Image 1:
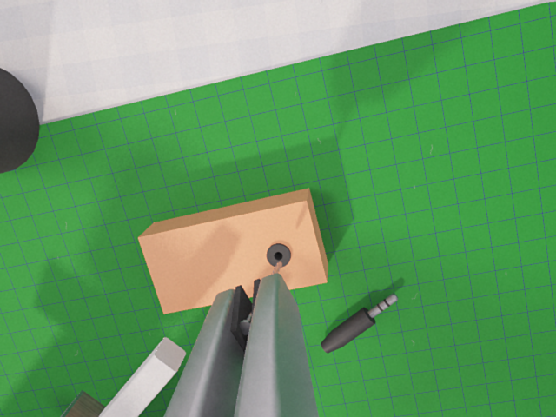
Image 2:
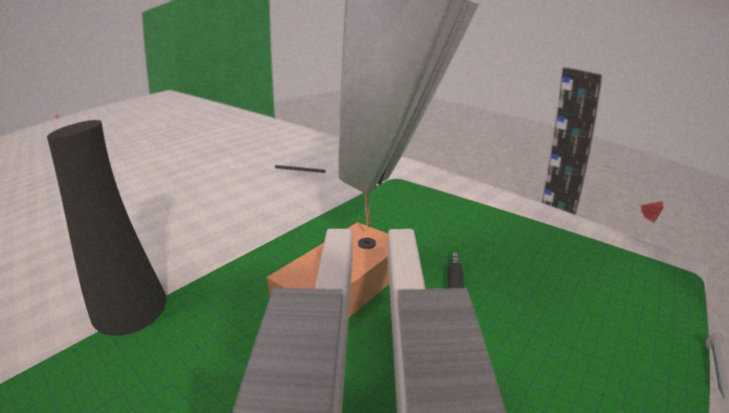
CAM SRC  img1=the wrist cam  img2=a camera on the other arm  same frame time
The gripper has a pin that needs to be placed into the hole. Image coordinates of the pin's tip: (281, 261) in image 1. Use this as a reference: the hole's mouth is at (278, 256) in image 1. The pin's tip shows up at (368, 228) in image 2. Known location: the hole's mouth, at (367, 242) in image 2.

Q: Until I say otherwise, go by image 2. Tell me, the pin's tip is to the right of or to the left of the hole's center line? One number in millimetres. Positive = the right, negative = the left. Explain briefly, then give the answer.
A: Leading end at (368, 228), hole at (367, 242)
Gap along the axis ≈ 7.3 mm
Pushed straight in, it lands at (368, 240)
Its miss has a component of 1.7 px to the right
Scale that way ≈ 1.94 px/mm
Offset = 1.7 / 1.94 = 0.9 mm
So: 0.9

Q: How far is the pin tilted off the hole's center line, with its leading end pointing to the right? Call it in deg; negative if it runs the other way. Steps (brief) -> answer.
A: Leading end at (368, 228)
10 mm back along its center line: (367, 211)
If it were straight, that would be at (368, 210)
The difference has a component of 1.4 px to the left
At about 2.02 px/mm, that's 1.4 / 2.02 = 0.7 mm
Its back end leans asin(0.7 / 10) = 4° that way, so its leading end points to the right
So: 4

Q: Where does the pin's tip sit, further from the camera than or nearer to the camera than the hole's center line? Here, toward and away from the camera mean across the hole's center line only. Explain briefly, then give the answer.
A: Image 2: leading end at (368, 228), hole at (367, 242)
Image 1: leading end at (281, 261), hole at (278, 256)
Let g be the gap along the axis, d the offset away from image 2's camera, and s the offset to the right in image 2
s ≈ 0.9 mm
In image 2 it looks 7.1 mm out along the axis: 0.85 g + 0.53 d = 7.1
In image 1 it looks 1.7 mm out along the axis: 0.38 g - 0.85 d + 0.37 s = 1.7
Solving: g = 7.3 mm, d = 1.7 mm
So: Further

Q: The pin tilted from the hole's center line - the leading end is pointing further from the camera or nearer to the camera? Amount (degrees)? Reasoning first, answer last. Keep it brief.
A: Leading end at (368, 228)
10 mm back along its center line: (367, 211)
If it were straight, that would be at (368, 210)
The difference has a component of 0.9 px nearer to the camera
At about 0.93 px/mm, that's 0.9 / 0.93 = 1.0 mm
Its back end leans asin(1.0 / 10) = 6° that way, so its leading end points further from the camera
So: Further, 6°

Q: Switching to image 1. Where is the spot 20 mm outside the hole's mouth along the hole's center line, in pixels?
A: (272, 277)

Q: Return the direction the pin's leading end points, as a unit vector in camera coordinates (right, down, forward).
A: [0.21, -0.31, 0.93]

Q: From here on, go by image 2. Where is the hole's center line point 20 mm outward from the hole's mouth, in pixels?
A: (367, 207)

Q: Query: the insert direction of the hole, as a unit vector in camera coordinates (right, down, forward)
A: [0.00, 0.90, 0.44]

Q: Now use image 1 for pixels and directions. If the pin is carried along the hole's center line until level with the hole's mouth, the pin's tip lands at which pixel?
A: (283, 254)

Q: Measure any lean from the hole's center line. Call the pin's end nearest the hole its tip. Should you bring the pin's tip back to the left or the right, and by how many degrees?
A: The left, 6°
